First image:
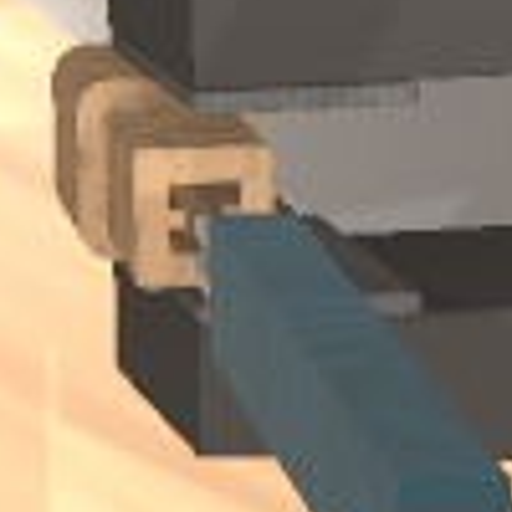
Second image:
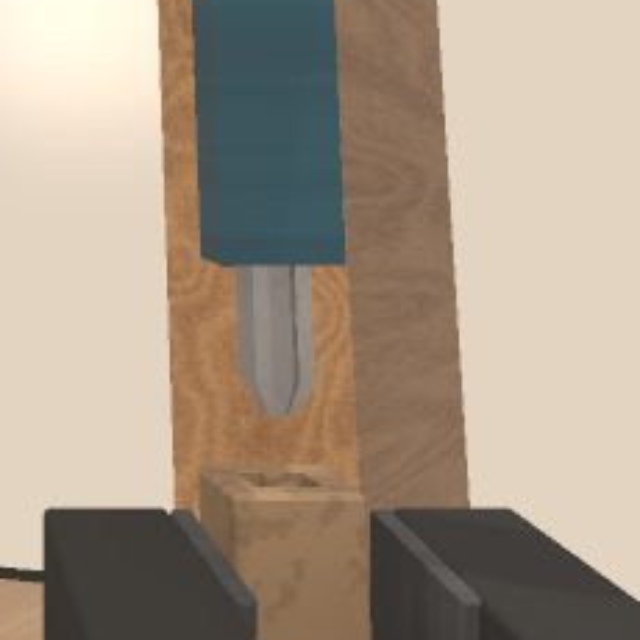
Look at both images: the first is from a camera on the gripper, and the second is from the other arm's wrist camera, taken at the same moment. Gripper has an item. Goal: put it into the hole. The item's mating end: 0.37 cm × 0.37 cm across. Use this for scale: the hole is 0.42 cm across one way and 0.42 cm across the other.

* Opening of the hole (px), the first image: [205, 219]
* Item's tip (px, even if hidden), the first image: [218, 235]
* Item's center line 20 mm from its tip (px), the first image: [293, 340]
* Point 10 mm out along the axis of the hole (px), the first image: [239, 265]
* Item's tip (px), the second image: [278, 413]
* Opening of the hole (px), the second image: [279, 478]
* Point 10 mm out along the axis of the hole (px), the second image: [273, 317]
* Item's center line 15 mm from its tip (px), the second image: [268, 175]
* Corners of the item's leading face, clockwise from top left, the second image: [262, 411], [286, 411], [294, 416], [269, 416]
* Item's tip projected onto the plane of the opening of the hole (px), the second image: [280, 477]
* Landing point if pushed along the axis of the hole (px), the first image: [205, 218]

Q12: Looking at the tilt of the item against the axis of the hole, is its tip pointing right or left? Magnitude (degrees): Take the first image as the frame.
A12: 0 deg

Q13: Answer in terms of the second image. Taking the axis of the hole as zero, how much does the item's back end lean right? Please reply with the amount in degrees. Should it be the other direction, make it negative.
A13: 0

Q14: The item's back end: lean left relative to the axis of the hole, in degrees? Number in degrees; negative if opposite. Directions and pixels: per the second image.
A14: 0
